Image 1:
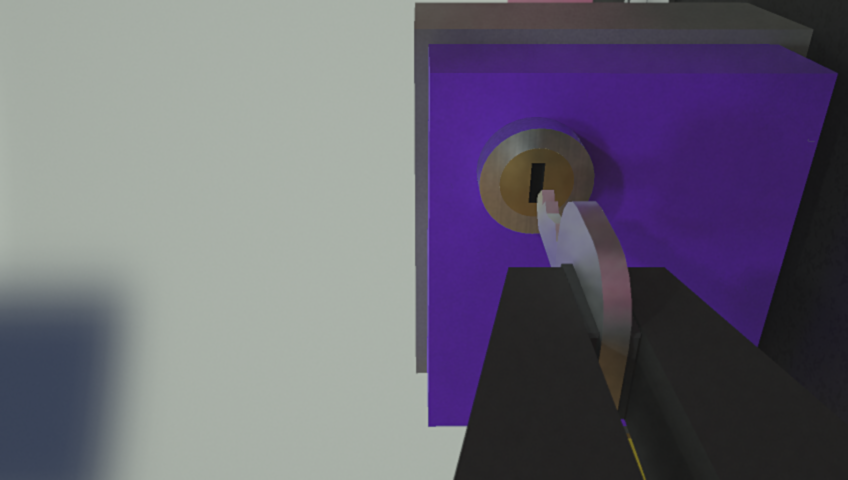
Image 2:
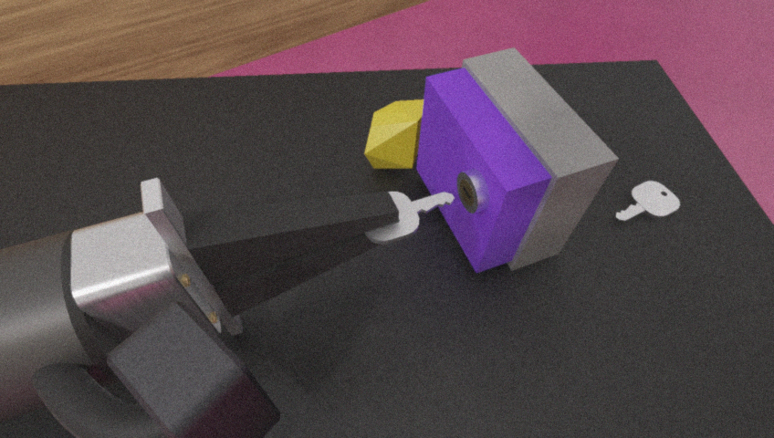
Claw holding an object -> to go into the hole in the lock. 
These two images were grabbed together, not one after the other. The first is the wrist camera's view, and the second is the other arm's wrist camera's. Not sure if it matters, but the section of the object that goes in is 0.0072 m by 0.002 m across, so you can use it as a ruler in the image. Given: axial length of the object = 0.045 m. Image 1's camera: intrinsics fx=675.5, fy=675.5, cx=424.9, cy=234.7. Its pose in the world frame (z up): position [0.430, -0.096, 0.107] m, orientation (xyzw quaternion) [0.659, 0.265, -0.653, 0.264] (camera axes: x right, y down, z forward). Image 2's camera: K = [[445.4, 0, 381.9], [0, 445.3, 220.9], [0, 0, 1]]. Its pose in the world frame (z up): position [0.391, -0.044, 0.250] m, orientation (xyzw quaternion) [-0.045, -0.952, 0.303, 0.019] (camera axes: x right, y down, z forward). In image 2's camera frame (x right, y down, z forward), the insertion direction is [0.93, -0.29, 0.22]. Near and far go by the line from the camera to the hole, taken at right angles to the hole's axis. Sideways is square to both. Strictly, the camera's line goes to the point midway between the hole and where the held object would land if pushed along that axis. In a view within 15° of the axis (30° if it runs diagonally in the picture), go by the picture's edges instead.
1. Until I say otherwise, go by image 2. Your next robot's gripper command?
It's lined up and straight, so guide it straight in.
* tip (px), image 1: (543, 201)
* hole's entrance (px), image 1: (536, 183)
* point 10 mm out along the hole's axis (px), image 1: (545, 207)
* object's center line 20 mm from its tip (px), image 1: (565, 261)
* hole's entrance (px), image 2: (466, 192)
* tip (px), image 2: (452, 197)
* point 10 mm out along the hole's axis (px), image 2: (447, 198)
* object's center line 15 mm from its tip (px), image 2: (423, 206)
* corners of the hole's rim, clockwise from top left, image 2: (463, 185), (471, 197), (470, 200), (462, 188)
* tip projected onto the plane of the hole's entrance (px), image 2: (466, 192)
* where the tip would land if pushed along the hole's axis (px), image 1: (536, 183)
